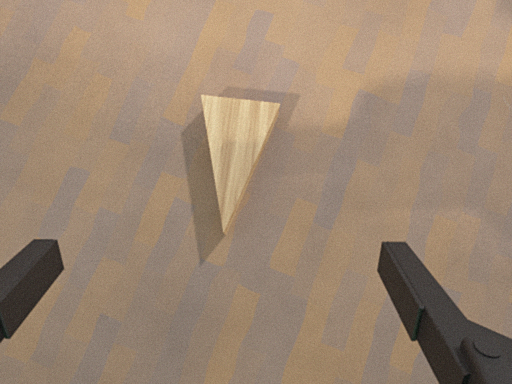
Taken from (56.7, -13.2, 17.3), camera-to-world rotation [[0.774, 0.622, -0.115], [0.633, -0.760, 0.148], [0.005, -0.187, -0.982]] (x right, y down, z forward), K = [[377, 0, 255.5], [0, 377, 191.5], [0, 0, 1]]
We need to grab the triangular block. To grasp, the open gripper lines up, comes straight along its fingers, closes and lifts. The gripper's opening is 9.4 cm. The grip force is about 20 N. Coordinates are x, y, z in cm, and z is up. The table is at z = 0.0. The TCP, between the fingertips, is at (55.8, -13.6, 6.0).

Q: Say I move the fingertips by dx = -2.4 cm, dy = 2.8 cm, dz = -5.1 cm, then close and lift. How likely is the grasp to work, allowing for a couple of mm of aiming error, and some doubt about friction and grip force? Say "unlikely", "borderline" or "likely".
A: borderline

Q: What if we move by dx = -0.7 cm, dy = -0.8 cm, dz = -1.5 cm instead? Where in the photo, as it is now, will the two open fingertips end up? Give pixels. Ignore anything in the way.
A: (52, 259) and (334, 261)

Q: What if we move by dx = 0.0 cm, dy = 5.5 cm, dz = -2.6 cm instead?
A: (196, 144) and (440, 145)

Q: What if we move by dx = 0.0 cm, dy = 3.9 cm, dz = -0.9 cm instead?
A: (157, 163) and (438, 165)
